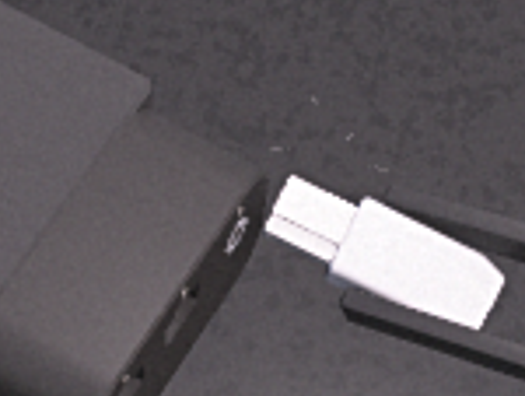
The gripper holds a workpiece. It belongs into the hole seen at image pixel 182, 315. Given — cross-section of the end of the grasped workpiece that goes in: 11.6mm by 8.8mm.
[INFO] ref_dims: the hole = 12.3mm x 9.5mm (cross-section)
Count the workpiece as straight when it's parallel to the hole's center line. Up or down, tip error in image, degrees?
Down 2°

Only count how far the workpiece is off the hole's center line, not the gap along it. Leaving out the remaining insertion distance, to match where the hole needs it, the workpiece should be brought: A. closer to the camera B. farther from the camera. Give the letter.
A

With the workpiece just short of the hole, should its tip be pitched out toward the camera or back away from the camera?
Back away from the camera

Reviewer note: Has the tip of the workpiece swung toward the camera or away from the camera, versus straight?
The tip has swung 9° toward the camera.

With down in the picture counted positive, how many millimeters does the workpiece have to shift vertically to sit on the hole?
27 mm
